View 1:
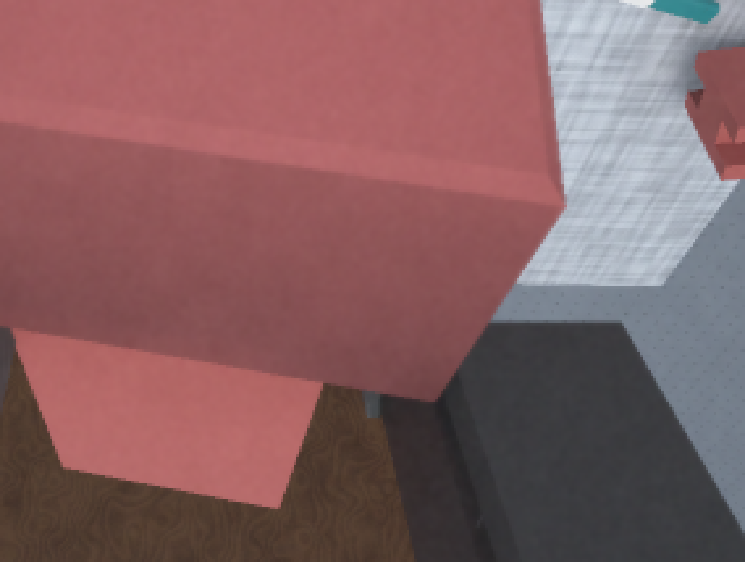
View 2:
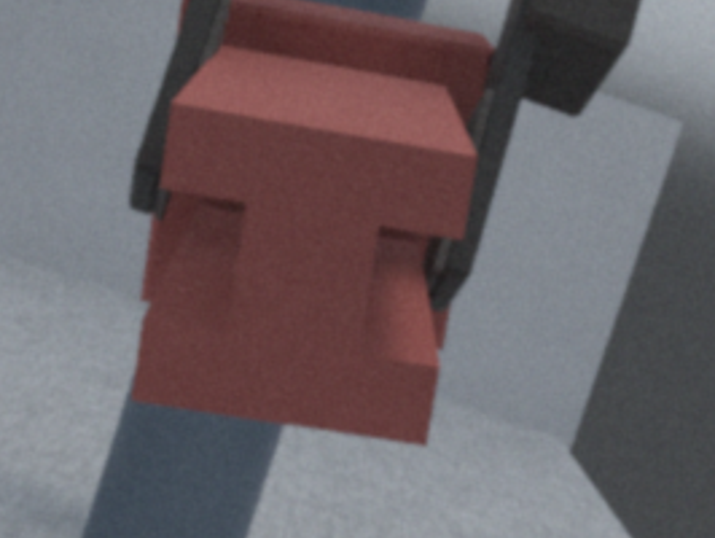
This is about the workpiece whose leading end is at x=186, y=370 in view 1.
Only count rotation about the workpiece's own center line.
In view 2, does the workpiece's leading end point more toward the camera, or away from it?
toward
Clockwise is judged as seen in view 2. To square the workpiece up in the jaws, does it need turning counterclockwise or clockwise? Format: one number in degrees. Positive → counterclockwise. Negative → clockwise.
-9
